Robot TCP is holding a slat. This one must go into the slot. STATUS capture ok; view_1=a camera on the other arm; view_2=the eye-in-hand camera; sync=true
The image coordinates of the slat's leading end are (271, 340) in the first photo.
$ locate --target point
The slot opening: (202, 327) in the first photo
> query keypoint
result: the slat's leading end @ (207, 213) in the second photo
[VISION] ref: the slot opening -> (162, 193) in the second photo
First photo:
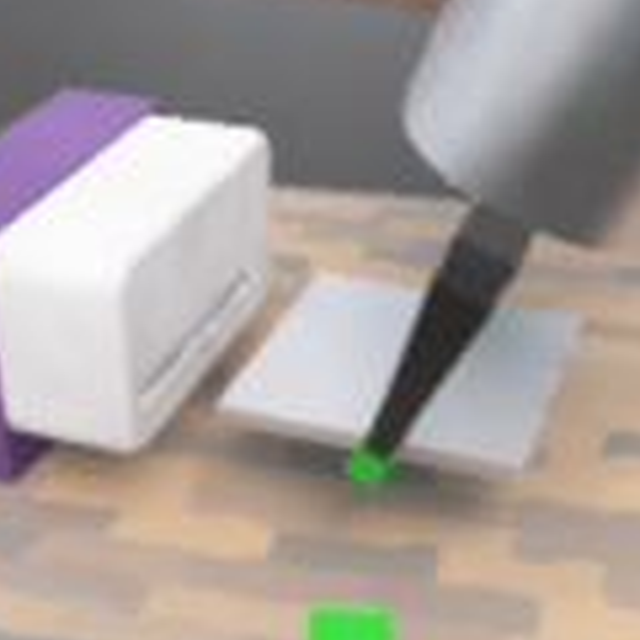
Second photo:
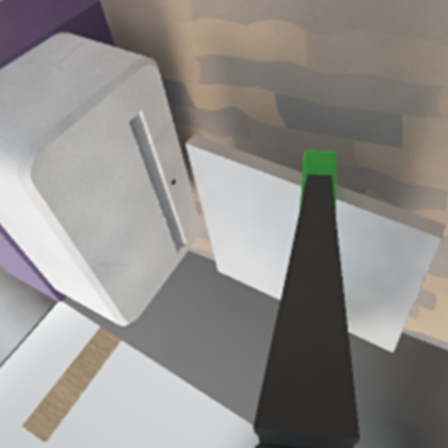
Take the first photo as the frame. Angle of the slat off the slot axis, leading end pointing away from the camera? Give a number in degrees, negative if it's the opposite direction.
0.1

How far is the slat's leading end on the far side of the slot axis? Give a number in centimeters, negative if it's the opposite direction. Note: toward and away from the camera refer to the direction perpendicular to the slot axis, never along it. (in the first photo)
-0.01

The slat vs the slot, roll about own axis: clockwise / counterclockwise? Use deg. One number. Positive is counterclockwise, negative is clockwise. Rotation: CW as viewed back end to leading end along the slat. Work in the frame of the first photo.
0.0

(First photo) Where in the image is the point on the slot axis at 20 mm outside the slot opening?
(281, 342)

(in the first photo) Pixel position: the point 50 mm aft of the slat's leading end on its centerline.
(482, 380)

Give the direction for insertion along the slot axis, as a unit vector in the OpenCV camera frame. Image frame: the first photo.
[-0.93, -0.21, 0.31]

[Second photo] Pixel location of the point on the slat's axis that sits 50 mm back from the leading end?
(359, 277)

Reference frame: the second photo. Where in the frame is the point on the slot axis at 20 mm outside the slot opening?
(214, 215)

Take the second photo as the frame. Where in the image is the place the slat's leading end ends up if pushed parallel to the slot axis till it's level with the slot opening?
(162, 194)

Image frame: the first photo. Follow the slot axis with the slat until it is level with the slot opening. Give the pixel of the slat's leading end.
(202, 327)
